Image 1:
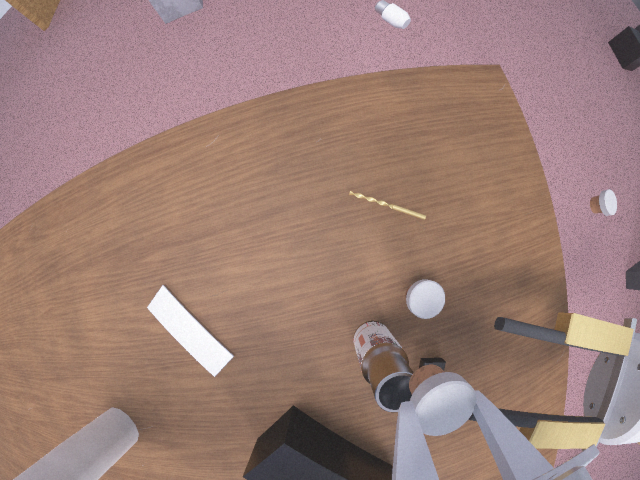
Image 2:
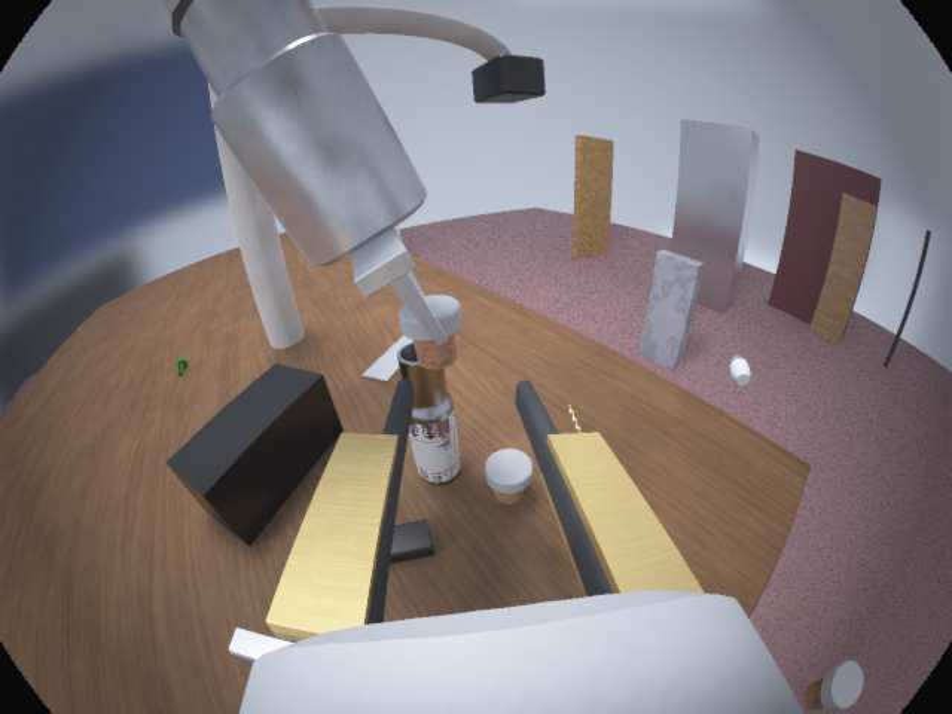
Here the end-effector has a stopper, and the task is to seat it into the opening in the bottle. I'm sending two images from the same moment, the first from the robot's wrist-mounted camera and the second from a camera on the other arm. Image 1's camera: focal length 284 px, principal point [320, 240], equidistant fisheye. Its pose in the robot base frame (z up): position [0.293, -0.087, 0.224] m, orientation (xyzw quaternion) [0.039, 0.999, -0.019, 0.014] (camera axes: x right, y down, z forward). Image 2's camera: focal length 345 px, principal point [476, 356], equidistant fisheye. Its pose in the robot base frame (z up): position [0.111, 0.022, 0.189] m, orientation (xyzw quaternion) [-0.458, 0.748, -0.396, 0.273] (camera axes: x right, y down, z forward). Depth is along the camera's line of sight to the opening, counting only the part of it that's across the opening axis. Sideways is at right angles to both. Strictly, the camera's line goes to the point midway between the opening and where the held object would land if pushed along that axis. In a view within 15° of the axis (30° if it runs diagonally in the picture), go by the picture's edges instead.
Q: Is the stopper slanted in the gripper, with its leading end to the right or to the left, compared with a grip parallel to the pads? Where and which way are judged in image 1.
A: Right
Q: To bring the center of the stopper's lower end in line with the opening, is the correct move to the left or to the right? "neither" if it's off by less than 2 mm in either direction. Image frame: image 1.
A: Left
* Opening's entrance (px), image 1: [398, 393]
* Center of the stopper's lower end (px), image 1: [427, 381]
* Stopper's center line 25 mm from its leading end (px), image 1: [444, 407]
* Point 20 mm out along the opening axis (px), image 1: [408, 413]
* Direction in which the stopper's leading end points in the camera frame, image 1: [0.04, 0.00, 1.00]
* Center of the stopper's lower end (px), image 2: [437, 358]
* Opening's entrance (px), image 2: [419, 351]
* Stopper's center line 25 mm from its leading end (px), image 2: [429, 313]
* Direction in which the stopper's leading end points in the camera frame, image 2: [0.08, 0.84, 0.54]
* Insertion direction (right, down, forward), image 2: [0.05, 0.84, 0.54]
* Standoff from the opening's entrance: 1.8 mm
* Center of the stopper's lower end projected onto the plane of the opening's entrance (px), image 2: [437, 361]
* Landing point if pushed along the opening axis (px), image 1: [425, 380]
